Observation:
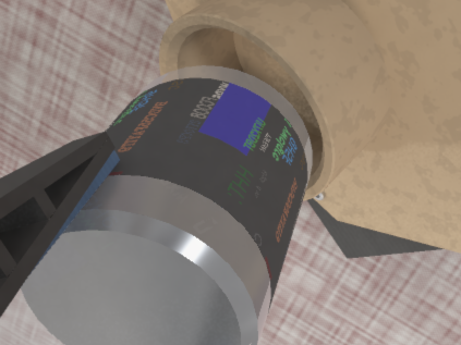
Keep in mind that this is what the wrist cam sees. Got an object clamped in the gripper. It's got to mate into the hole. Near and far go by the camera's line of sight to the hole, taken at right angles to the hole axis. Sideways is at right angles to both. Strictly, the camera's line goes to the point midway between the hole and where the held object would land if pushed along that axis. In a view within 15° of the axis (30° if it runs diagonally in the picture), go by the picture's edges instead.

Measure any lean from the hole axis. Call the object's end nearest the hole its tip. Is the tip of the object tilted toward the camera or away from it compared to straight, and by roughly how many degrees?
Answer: Away from the camera, 29°
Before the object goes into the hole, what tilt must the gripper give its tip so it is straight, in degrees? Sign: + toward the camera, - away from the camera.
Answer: +29°
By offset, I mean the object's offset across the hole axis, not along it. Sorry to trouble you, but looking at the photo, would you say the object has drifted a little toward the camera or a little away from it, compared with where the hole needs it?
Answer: toward
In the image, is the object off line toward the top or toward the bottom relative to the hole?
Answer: Toward the bottom
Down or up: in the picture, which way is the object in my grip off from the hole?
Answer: down
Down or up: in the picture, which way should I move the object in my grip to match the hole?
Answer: up
